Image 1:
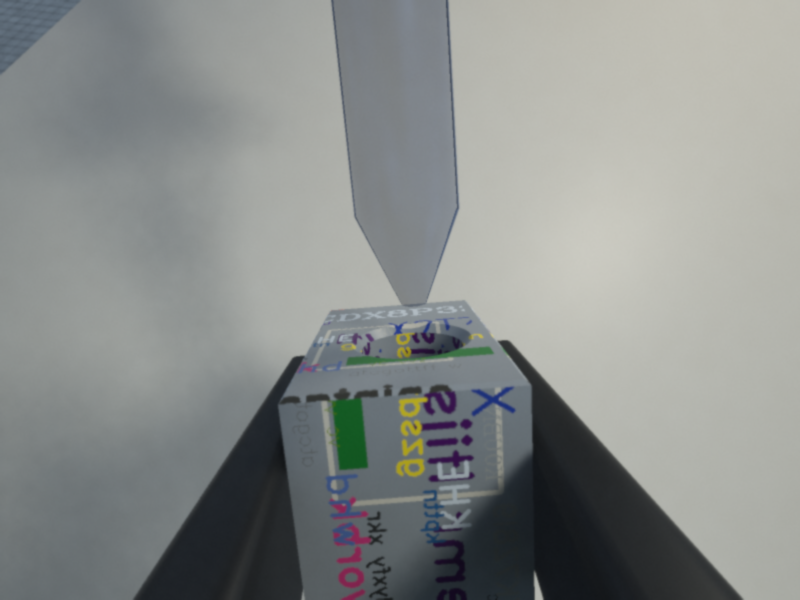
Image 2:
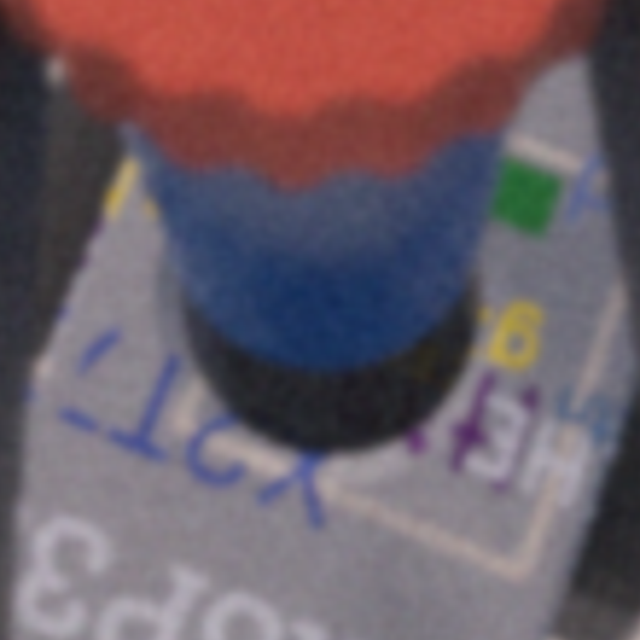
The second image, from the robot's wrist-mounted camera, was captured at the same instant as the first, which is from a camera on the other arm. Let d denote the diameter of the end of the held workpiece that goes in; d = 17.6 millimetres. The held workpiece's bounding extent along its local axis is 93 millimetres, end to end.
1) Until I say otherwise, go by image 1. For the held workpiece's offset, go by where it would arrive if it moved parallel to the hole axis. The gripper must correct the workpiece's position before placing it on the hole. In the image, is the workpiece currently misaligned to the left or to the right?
To the right
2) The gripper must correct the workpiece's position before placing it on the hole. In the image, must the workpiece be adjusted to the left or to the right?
To the left
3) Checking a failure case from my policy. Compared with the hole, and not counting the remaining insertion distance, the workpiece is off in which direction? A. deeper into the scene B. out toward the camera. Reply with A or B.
B
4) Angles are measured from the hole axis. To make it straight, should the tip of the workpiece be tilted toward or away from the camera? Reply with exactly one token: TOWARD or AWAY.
TOWARD
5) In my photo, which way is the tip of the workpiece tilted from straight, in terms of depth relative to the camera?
Away from the camera
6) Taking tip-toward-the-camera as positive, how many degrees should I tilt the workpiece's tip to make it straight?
2 degrees
